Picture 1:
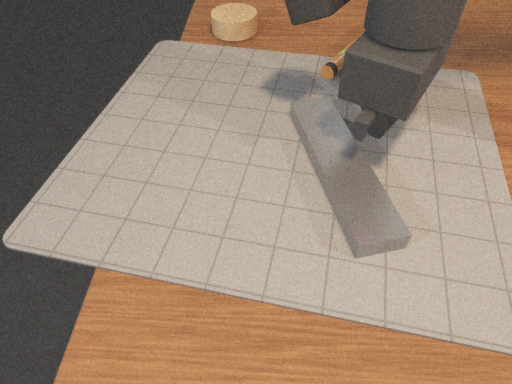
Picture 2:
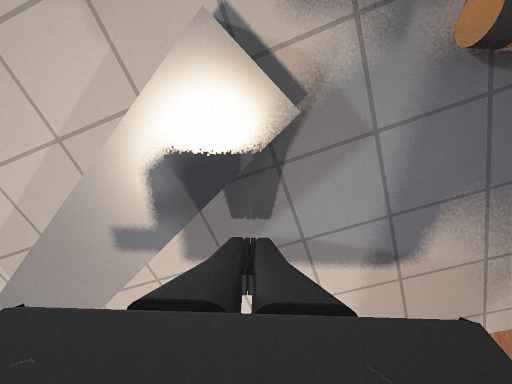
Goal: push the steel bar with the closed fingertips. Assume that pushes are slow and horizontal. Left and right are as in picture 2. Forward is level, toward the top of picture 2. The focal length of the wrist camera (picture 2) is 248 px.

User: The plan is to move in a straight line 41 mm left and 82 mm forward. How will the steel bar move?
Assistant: It slides, and turns counterclockwise by about 35° (seen from above).

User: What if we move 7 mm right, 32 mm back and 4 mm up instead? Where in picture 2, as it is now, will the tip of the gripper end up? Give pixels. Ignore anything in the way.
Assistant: (264, 308)
